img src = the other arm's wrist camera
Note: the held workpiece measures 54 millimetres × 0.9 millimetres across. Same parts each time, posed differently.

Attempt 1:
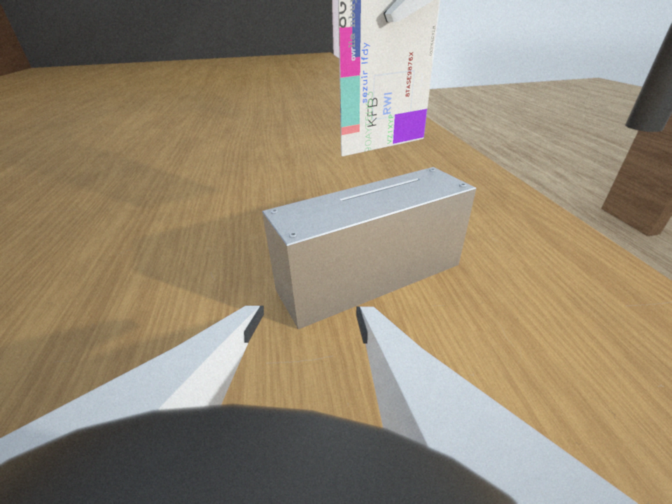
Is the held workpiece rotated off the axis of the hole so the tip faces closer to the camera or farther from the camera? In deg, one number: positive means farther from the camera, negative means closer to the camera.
0
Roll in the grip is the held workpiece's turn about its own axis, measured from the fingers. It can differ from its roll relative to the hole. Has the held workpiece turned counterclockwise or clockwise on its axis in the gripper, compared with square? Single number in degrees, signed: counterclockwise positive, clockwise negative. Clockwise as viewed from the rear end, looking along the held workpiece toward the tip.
0
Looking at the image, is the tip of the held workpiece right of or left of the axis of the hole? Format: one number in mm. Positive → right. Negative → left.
0
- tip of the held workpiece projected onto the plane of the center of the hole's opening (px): (382, 189)
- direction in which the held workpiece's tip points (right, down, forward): [0.03, 0.81, 0.58]

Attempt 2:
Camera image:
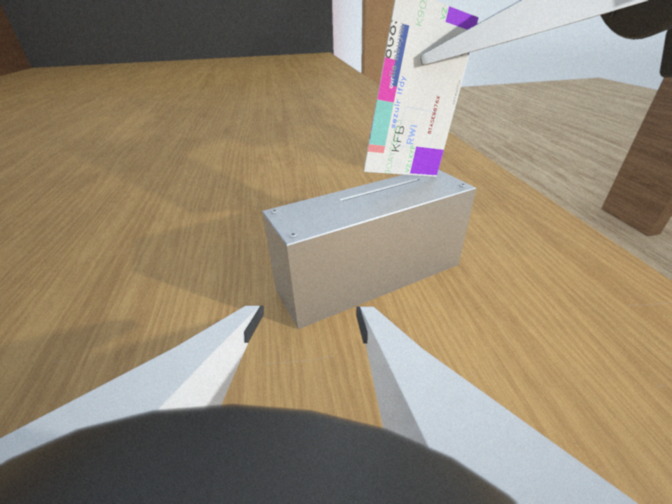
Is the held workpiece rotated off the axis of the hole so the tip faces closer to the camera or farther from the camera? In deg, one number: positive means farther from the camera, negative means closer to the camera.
-14
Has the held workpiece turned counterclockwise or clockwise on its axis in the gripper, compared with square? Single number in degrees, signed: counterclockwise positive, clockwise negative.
23
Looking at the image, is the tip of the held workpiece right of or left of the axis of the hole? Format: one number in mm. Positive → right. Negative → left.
11
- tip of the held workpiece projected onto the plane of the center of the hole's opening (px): (401, 185)
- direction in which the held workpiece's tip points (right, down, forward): [-0.15, 0.91, 0.39]

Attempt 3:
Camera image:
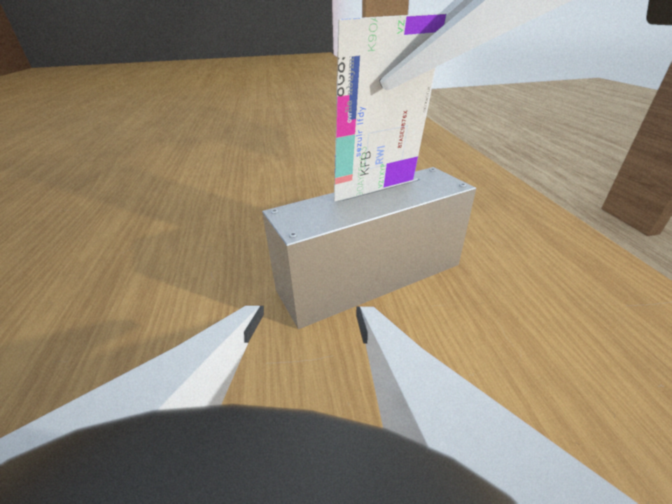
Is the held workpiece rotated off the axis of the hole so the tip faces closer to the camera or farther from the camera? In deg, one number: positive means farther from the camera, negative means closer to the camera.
6
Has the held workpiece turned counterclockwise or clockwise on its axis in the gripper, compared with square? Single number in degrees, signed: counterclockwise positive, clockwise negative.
16
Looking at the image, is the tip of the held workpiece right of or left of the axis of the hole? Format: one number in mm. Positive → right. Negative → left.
-4
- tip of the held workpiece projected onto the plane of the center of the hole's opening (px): (375, 191)
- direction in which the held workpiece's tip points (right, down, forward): [-0.02, 0.74, 0.67]

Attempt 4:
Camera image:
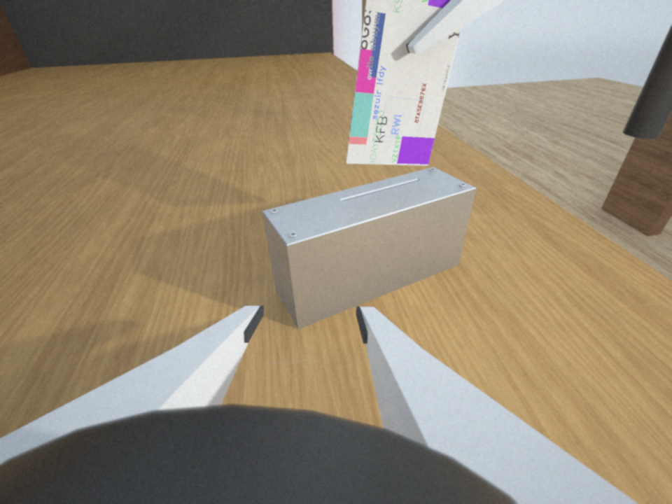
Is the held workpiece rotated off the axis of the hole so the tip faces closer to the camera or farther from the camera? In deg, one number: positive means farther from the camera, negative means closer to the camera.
-8
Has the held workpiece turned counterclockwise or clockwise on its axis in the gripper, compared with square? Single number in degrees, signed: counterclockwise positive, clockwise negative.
-10
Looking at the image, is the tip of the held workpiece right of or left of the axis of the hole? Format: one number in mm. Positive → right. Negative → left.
3
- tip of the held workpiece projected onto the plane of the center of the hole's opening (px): (387, 183)
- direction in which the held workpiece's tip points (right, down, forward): [-0.11, 0.87, 0.48]

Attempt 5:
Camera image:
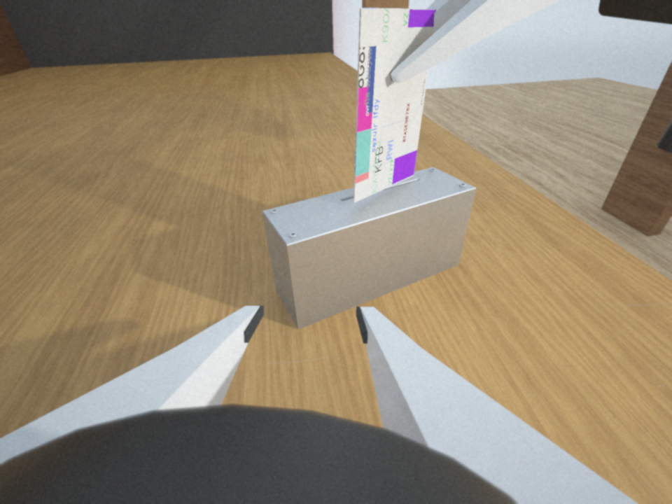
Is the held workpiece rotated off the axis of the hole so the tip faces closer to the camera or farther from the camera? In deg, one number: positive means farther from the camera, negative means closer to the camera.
-1
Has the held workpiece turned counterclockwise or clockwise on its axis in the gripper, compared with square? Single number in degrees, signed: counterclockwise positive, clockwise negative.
23
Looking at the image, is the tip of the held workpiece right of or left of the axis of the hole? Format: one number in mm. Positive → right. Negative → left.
2
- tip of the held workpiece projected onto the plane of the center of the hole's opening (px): (385, 191)
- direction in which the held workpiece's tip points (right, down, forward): [0.00, 0.82, 0.57]

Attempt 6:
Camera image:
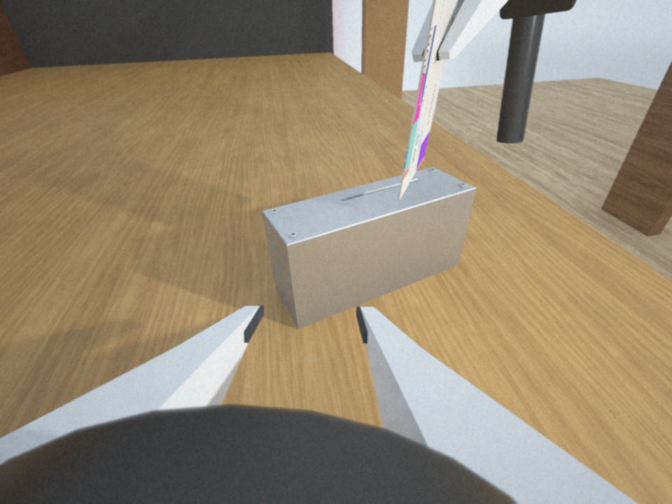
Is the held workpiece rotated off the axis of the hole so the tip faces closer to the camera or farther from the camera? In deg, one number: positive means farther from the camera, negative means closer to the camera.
5
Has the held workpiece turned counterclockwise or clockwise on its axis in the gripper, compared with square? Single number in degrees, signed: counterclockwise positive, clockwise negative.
13
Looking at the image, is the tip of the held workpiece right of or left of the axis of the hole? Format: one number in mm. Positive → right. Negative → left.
16
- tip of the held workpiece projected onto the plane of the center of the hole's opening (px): (410, 196)
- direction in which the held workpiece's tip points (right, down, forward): [-0.03, 0.75, 0.66]

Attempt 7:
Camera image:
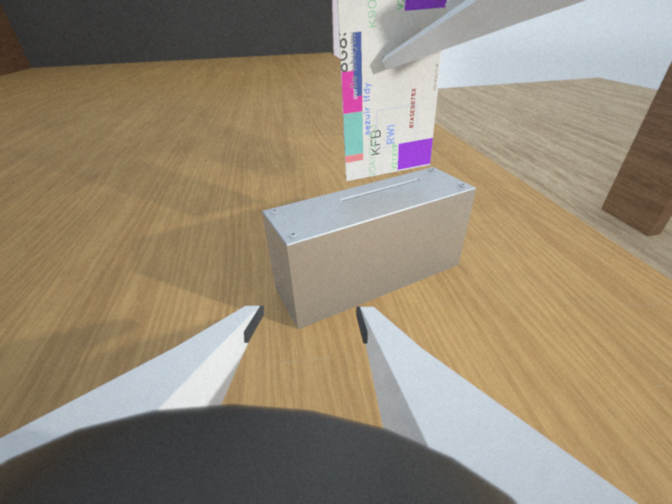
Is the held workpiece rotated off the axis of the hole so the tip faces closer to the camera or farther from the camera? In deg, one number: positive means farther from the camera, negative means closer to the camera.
1
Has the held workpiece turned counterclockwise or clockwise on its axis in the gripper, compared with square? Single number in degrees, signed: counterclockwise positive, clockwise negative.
24
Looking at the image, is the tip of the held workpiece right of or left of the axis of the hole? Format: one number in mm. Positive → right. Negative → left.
4
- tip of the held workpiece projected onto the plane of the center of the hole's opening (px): (388, 185)
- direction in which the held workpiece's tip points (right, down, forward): [0.06, 0.80, 0.59]

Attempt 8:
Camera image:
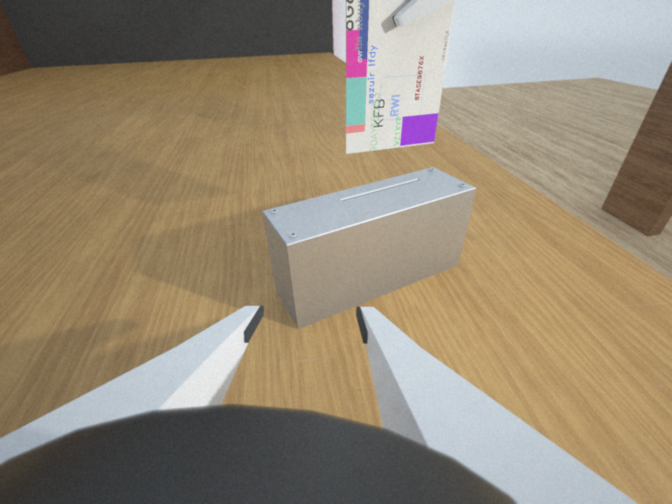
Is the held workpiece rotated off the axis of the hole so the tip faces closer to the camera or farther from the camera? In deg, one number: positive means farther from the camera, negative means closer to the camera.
0
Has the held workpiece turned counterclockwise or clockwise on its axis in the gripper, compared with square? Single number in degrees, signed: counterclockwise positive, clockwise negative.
0
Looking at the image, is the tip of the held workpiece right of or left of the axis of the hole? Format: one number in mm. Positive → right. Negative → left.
4
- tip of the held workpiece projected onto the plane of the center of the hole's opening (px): (388, 186)
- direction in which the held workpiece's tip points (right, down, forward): [0.02, 0.81, 0.58]
